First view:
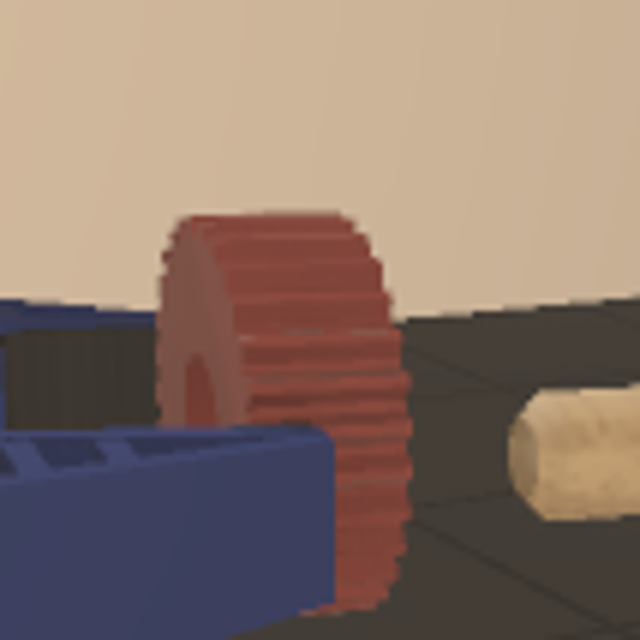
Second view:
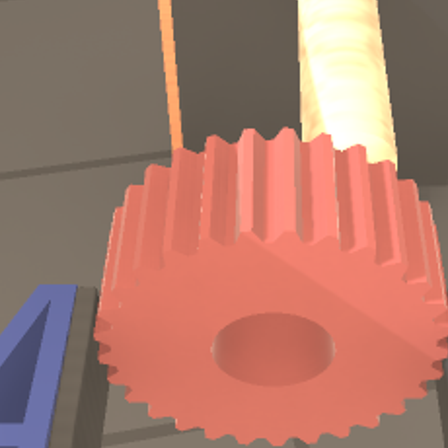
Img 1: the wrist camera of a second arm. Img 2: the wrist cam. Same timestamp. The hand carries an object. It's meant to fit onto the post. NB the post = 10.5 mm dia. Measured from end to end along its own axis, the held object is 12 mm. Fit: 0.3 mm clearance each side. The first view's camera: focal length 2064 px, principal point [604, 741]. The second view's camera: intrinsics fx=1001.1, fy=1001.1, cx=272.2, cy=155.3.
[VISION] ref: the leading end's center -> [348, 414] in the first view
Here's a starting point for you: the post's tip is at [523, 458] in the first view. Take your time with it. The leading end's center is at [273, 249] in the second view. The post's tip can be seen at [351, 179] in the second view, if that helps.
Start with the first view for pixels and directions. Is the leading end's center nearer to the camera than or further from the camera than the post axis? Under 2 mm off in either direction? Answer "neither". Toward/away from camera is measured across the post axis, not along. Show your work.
The first view: leading end at [348, 414], post at [523, 458]
The second view: leading end at [273, 249], post at [351, 179]
Let g be the gap along the axis, d the offset away from the first view's camera, and s the offset downward in the first view
s ≈ -4.6 mm
In the first view it looks 14.1 mm out along the axis: 0.93 g + 0.37 d + 0.01 s = 14.1
In the second view it looks -8.2 mm across the axis (right is positive): -0.99 d + 0.17 s = -8.2
Solving: g = 12.2 mm, d = 7.5 mm
So: further
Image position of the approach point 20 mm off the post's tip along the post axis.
[285, 476]
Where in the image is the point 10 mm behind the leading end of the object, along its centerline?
[228, 421]
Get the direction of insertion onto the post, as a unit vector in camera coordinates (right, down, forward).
[0.91, -0.12, 0.40]
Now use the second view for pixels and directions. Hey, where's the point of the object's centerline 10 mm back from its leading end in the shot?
[273, 330]
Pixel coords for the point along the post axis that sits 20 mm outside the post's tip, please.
[363, 326]
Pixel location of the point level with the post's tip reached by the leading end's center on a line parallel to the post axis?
[273, 164]
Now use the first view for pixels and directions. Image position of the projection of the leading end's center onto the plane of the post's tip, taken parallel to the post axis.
[486, 405]
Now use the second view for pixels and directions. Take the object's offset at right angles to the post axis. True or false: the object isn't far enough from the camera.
True
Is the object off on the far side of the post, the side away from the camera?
No
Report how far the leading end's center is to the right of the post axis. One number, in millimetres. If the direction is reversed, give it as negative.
-8.4
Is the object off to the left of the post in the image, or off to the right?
It's off to the left.
